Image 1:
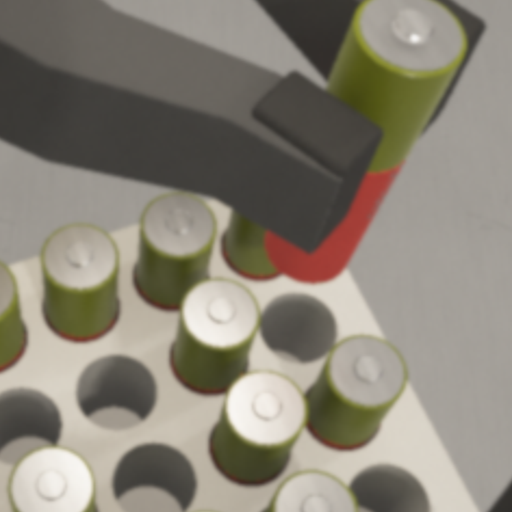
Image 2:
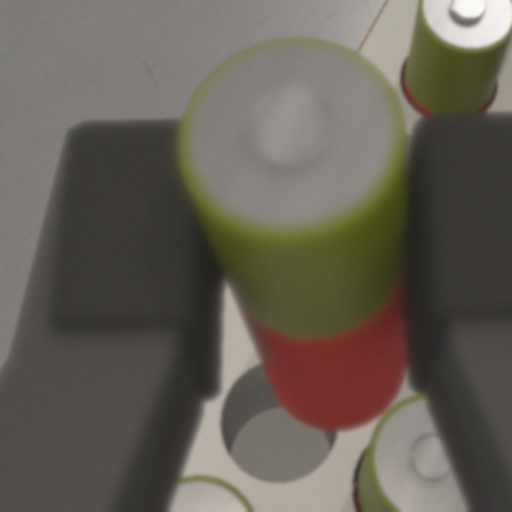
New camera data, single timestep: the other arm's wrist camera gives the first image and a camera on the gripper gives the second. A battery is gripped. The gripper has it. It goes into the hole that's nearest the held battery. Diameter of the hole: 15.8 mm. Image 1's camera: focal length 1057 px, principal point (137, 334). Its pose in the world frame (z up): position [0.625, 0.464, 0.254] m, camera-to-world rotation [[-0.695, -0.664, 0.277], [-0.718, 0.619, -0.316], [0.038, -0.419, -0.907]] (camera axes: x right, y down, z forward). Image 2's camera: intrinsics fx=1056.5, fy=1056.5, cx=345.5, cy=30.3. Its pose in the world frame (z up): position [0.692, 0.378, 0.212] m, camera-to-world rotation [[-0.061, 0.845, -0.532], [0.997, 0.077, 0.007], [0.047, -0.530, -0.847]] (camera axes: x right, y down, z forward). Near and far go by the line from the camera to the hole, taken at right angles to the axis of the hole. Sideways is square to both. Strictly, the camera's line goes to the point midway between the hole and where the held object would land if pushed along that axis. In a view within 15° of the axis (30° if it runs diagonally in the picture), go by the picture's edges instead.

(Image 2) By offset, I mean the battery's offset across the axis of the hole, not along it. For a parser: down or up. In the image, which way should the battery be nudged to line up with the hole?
up
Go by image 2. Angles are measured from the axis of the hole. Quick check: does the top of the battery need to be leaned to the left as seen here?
No.
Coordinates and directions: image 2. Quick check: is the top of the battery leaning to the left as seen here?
Yes.
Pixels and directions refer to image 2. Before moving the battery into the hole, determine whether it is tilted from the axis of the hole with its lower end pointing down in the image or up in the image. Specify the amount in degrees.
down, 1.2 degrees
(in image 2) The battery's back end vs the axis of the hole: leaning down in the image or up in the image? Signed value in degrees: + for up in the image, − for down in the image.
1.2
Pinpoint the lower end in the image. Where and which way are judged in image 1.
(306, 248)
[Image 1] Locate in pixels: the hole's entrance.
(298, 327)
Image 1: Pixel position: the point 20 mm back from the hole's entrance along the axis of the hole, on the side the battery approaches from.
(317, 280)
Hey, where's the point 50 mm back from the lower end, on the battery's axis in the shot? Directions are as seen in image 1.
(411, 30)
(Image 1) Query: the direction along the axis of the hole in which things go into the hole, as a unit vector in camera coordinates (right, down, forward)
[-0.04, 0.42, 0.91]
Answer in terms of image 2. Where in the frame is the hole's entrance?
(279, 419)
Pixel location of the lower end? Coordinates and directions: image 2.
(336, 359)
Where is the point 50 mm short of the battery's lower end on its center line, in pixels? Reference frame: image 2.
(290, 130)
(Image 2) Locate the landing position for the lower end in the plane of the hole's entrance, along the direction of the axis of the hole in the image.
(325, 434)
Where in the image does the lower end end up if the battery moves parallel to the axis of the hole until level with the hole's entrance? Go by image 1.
(271, 341)
